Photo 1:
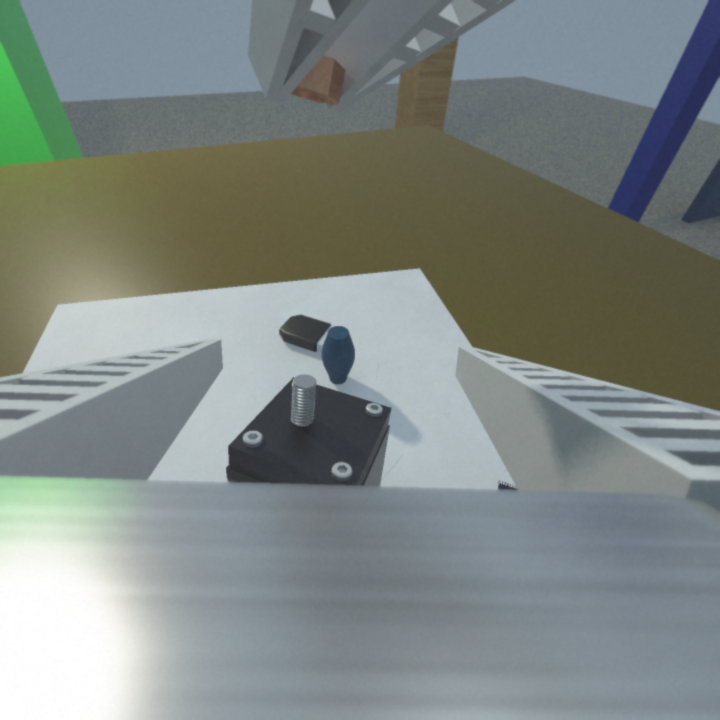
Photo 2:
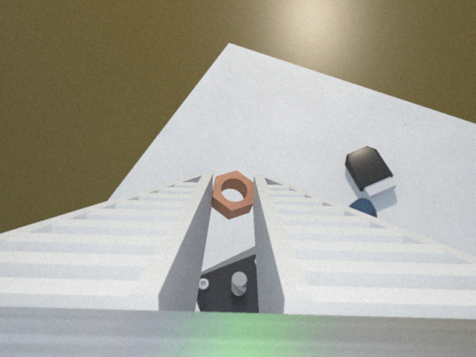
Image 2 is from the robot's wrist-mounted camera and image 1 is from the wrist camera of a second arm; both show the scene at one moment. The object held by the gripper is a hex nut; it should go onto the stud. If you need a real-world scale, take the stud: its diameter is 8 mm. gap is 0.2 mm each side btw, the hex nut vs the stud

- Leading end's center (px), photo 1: (306, 95)
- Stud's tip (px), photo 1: (304, 380)
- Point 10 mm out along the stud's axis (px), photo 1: (306, 354)
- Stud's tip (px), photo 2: (239, 278)
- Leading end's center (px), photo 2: (231, 199)
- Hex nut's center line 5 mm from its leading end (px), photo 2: (233, 192)
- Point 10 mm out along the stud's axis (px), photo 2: (239, 272)
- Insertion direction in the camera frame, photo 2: [-0.03, 0.53, 0.85]
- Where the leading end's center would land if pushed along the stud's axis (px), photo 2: (230, 276)
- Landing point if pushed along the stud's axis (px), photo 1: (292, 383)
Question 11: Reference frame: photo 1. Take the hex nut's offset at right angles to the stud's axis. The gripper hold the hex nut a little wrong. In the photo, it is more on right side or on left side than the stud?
Left side
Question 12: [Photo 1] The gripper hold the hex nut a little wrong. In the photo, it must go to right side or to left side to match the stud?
Right side
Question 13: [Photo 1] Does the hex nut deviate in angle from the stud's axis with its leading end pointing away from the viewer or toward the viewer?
Toward
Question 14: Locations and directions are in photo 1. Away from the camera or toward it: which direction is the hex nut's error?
Toward the camera.
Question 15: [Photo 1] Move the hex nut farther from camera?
Yes
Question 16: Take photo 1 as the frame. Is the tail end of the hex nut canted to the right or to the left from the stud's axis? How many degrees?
Right, 7°
